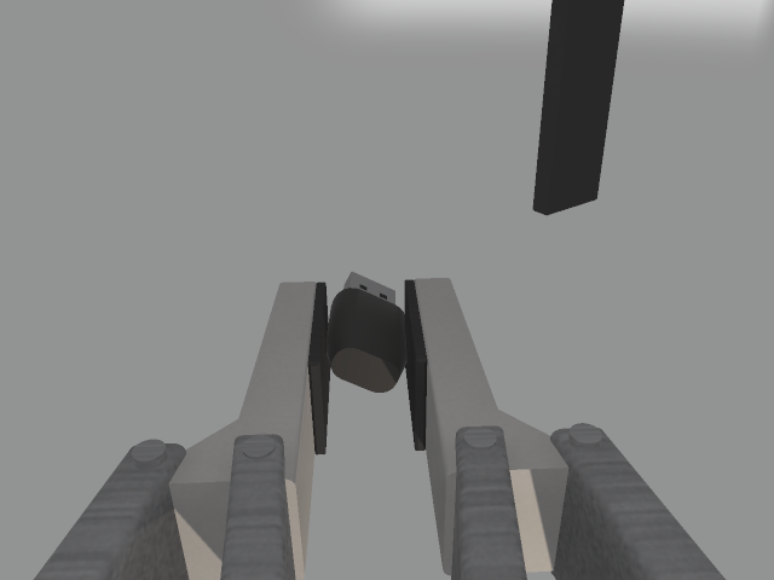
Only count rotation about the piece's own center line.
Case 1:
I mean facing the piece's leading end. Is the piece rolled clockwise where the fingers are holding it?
No
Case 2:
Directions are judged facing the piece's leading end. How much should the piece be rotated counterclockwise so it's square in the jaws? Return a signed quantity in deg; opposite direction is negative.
-27.5
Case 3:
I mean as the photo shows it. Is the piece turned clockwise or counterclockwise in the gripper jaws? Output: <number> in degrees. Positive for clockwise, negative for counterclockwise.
+27.5
